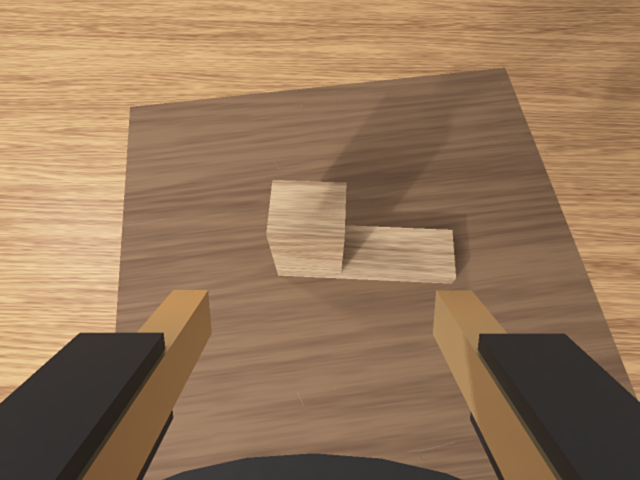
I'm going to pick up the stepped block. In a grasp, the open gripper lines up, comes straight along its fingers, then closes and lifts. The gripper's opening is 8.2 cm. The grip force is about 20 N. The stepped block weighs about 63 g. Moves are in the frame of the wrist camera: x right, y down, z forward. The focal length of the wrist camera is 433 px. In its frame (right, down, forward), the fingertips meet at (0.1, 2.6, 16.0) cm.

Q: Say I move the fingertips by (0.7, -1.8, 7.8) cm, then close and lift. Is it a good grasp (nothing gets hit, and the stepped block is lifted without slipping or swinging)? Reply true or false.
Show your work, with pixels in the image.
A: Open fingertips: (258, 254) and (407, 254)
Their height above the table: 4.1 cm
Way in: clear.
The fingers overlap it by 1.0 cm from their tips.
Width at the pads: 3.9 cm
Once gripped, the pads press on it head-on.
Weight: about 63 g
Center of mass: (330, 238)
The pads can hold that.
Answer: true

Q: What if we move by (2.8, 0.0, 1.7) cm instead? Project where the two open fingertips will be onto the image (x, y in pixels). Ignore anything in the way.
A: (290, 303) and (492, 303)

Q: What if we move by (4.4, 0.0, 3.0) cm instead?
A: (327, 298) and (514, 299)

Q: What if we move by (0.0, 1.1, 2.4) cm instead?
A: (225, 326) and (418, 327)

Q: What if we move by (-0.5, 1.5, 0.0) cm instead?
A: (196, 349) and (418, 349)

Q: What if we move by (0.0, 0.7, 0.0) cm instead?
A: (211, 329) and (433, 329)

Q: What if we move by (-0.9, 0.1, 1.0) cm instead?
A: (194, 309) and (403, 309)

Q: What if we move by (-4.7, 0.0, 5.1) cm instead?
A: (141, 292) and (309, 293)

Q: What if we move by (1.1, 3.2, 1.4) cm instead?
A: (247, 382) and (451, 383)
